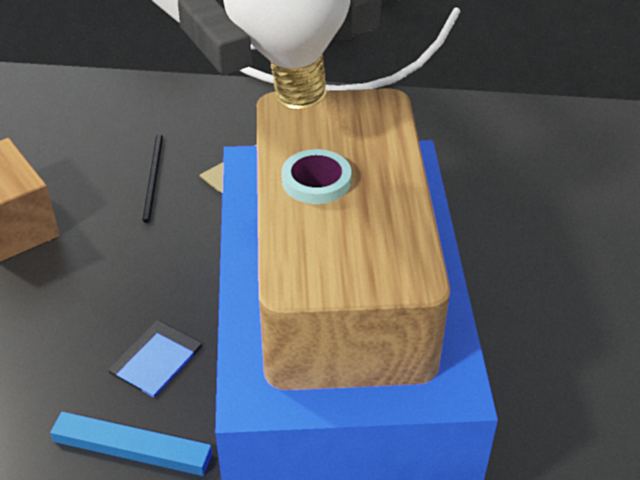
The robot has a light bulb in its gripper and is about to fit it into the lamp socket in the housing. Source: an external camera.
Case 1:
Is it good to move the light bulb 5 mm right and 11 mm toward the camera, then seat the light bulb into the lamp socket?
Not yet. Swing the light bulb's top 6° right and 3° away from the camera, pivoting on its bottom. Then make that move, and guide it straight in.

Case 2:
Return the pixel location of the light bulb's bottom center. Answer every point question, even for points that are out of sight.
[301, 94]

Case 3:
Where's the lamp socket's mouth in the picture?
[316, 171]

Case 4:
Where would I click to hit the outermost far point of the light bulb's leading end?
[301, 79]

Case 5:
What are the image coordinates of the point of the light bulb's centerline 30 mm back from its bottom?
[290, 16]

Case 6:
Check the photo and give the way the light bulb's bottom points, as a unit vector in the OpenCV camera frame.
[0.10, 0.67, 0.73]

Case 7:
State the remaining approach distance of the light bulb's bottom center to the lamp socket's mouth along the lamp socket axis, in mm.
23 mm

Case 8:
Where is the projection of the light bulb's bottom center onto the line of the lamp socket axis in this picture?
[316, 115]

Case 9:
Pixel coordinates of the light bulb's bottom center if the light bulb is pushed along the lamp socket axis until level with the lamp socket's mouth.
[302, 149]

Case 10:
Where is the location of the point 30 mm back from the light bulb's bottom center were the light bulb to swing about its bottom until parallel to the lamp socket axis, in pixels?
[300, 13]
